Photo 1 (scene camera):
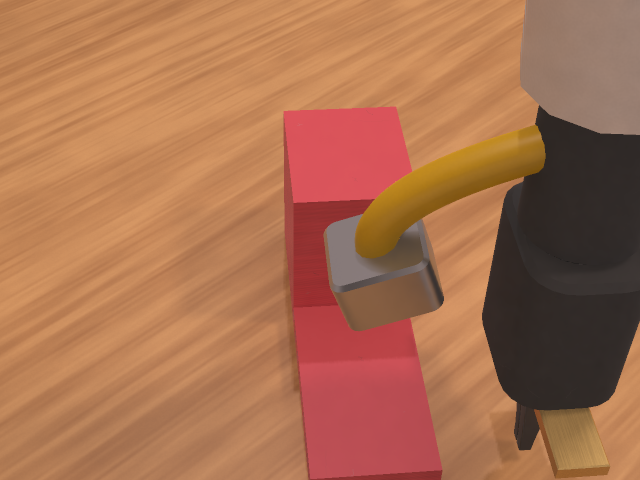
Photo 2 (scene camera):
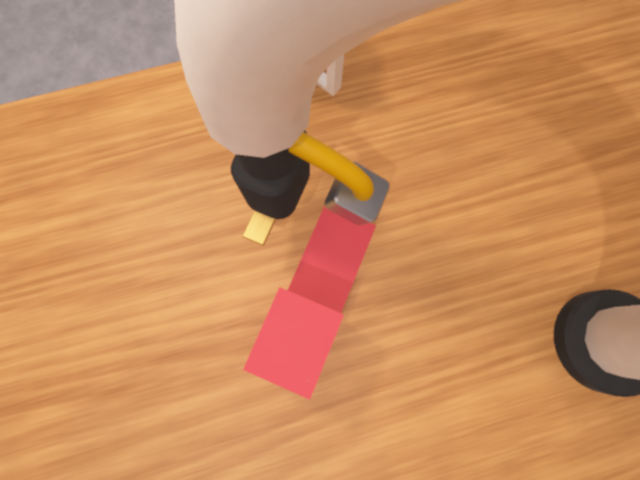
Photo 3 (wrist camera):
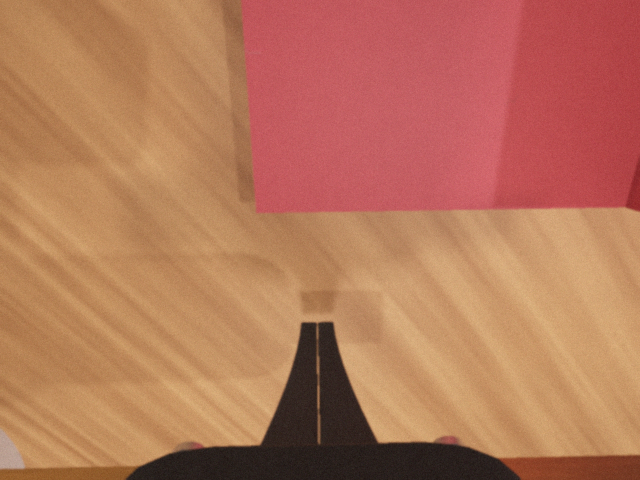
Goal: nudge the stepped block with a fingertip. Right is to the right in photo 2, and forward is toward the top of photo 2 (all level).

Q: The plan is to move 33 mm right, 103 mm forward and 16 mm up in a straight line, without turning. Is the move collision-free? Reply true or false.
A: false
